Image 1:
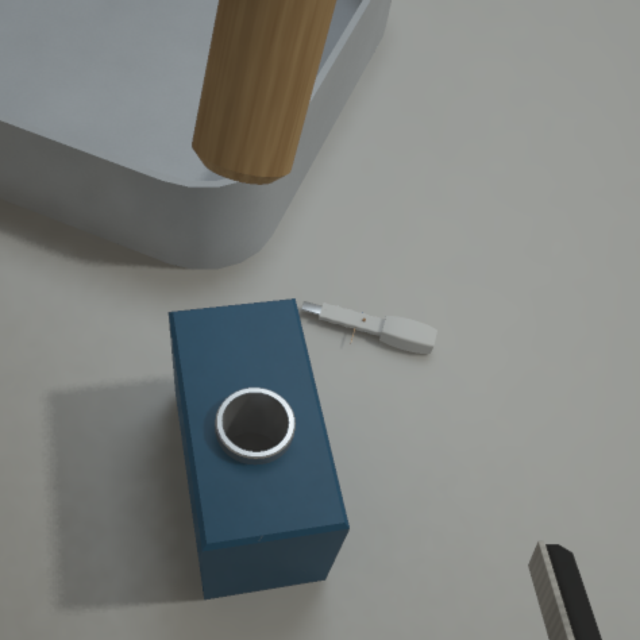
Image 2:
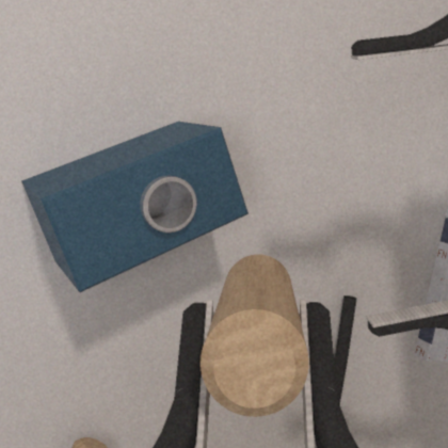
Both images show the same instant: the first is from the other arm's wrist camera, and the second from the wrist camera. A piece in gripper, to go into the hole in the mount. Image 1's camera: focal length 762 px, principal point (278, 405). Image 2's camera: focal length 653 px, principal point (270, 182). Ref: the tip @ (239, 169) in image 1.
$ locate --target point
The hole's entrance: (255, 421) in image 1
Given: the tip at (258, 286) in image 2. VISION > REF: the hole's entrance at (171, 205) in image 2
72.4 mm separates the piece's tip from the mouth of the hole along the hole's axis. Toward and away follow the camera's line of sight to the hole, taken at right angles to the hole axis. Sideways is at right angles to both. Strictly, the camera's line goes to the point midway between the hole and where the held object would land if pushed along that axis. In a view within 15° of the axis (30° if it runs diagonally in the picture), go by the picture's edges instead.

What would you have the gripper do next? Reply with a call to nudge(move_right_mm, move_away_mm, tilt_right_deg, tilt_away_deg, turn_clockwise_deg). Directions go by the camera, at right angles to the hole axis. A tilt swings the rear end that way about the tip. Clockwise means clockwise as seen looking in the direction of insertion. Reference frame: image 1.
nudge(6.4, -5.4, -9, -27, 0)
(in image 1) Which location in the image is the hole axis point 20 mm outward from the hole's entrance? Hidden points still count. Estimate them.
(260, 377)
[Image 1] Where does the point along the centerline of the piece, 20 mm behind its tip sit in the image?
(271, 28)
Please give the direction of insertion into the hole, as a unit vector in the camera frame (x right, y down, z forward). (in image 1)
[-0.08, 0.47, 0.88]
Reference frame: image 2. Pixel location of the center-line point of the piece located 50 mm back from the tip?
(255, 345)
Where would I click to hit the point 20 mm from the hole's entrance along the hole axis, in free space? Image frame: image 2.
(193, 215)
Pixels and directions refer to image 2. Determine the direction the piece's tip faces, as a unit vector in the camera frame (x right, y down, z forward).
[-0.01, -0.03, 1.00]
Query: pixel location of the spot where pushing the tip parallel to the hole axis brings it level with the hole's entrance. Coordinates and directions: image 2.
(157, 226)
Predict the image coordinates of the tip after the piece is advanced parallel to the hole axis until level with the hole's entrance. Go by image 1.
(229, 399)
